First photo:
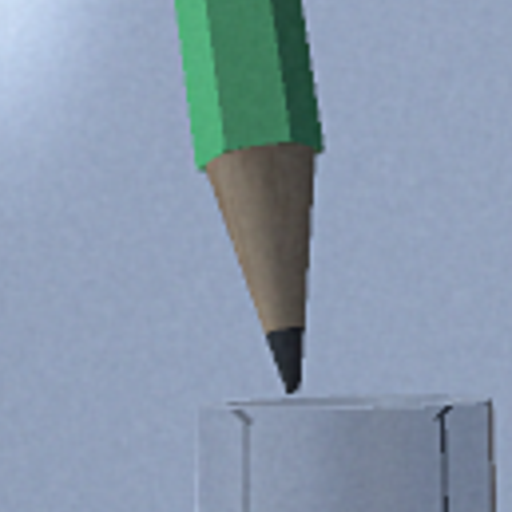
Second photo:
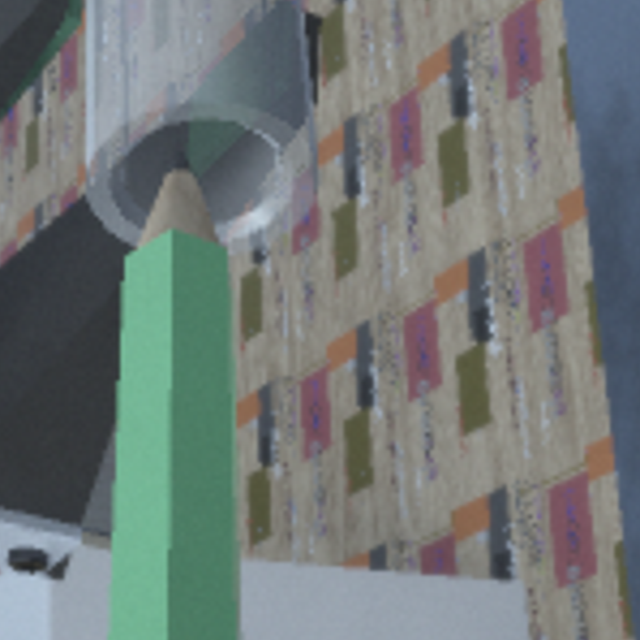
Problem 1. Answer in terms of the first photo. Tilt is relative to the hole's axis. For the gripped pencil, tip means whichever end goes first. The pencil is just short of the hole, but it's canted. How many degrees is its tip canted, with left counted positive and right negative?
-7°
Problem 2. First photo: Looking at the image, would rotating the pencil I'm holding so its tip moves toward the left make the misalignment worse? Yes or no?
No
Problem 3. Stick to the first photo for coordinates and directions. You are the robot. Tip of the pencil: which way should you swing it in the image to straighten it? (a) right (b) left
b
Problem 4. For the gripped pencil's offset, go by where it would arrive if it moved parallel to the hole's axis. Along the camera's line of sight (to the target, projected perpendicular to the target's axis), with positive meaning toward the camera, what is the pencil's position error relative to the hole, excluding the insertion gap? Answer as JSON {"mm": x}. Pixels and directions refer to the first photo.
{"mm": -3.4}
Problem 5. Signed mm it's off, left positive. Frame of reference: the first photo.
3.9 mm
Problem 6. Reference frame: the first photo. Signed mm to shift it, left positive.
-3.9 mm
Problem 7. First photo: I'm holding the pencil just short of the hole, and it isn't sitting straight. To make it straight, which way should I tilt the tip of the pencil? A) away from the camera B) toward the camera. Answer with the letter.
A
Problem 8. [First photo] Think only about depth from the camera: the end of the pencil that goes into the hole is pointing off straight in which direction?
Toward the camera
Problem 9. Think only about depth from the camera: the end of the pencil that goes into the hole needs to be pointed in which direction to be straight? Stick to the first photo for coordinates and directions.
Away from the camera
